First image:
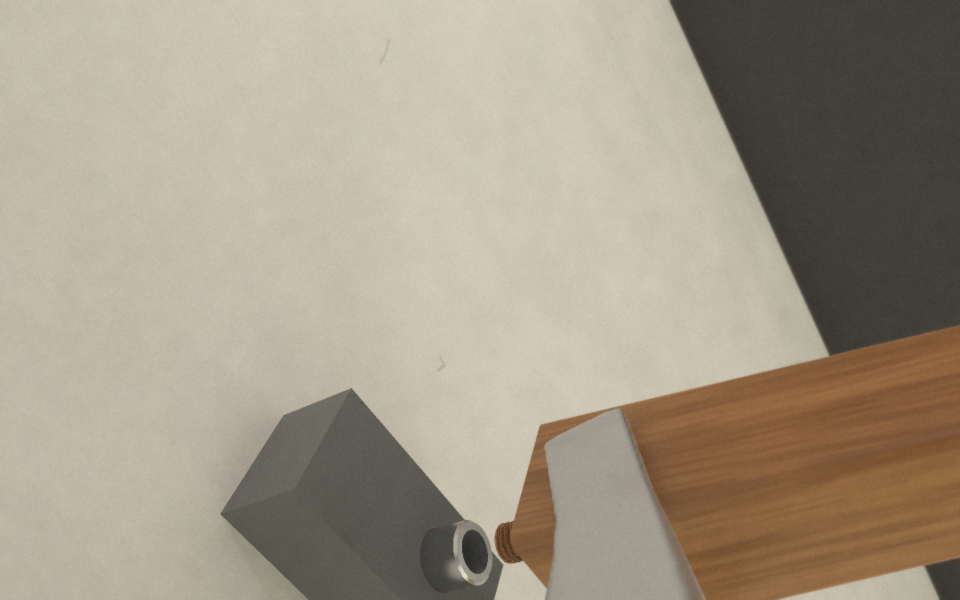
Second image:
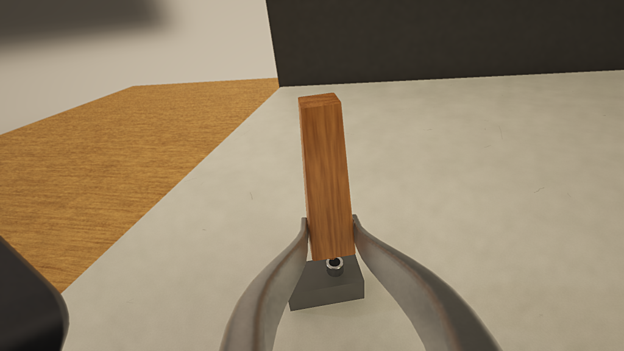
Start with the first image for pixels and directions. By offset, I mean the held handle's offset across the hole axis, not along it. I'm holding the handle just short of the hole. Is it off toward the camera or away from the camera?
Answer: It's off toward the camera.
